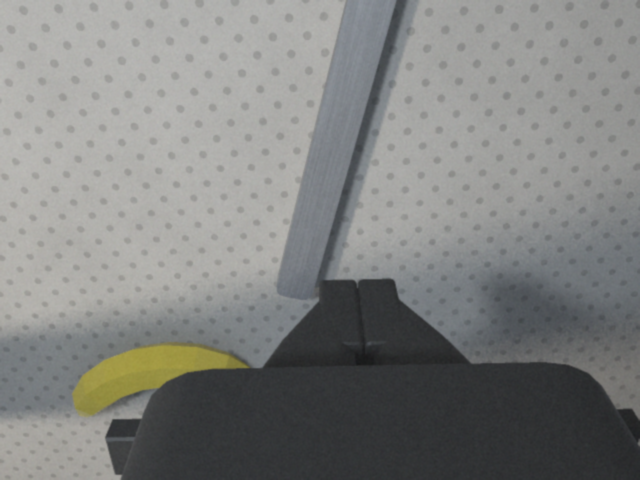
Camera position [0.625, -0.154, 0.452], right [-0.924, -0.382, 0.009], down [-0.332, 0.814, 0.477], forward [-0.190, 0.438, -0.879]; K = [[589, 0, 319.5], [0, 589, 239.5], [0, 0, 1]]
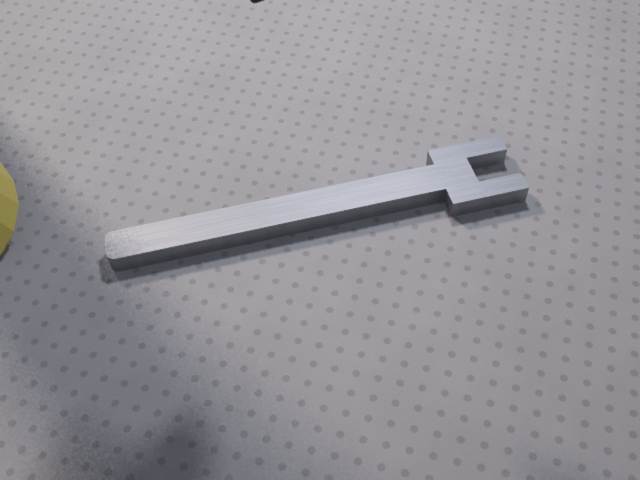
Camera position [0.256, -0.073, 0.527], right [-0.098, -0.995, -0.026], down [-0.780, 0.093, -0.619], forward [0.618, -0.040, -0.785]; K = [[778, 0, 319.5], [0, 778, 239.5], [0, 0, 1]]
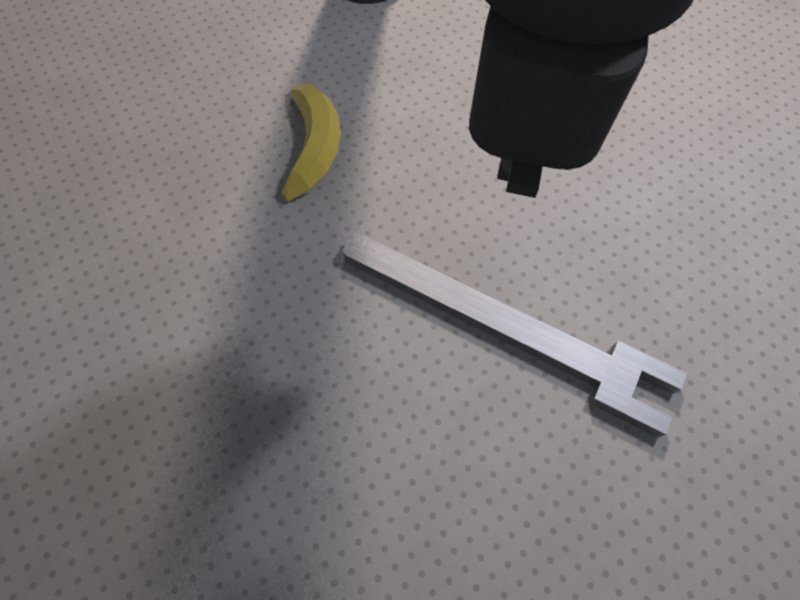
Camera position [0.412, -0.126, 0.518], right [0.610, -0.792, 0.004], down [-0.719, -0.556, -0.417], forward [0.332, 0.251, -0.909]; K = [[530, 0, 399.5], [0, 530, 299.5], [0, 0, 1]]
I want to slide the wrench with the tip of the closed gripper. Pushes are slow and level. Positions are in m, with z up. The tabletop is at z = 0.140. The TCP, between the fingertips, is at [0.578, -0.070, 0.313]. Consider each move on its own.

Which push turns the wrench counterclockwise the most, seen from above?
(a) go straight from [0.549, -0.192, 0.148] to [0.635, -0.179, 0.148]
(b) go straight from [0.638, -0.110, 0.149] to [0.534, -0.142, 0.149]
(a)

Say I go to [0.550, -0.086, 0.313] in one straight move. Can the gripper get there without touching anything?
Yes.
